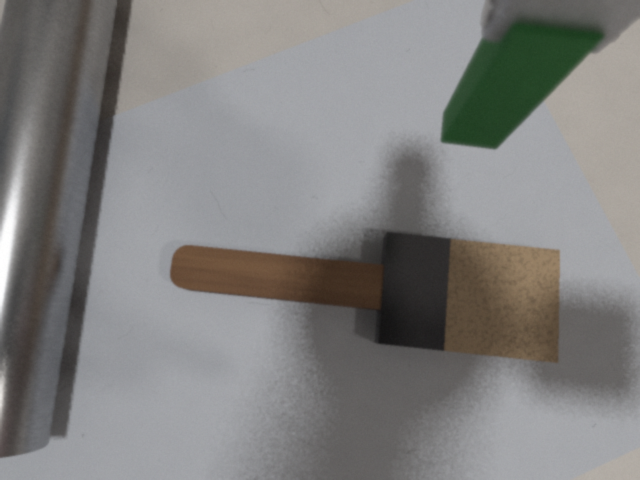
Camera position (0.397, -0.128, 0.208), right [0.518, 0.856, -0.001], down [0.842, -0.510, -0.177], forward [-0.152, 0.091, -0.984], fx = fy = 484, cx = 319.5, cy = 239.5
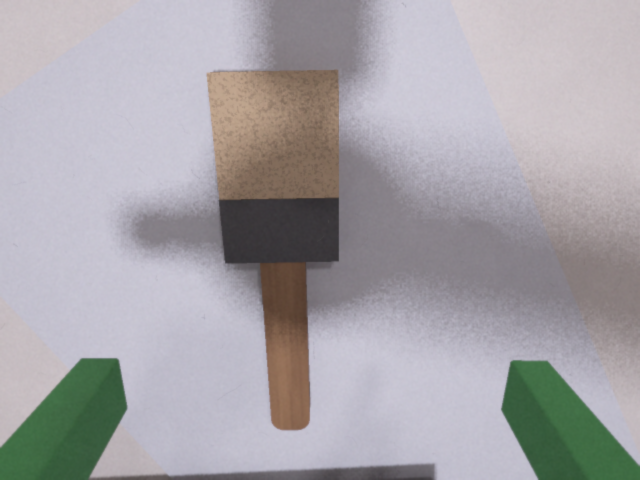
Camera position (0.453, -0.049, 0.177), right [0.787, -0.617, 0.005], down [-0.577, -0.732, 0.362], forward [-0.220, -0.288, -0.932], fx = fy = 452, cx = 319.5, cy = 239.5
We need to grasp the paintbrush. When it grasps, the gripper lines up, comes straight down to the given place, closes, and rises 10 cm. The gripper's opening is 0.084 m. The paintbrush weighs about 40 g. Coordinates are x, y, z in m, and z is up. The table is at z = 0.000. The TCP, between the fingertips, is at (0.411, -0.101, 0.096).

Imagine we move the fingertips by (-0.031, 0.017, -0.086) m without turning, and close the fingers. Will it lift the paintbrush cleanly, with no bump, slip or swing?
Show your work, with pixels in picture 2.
Open fingertips: (123, 255) and (333, 256)
Their height above the table: 0.010 m
Way in: a finger hits the paintbrush at (334, 243).
Answer: No
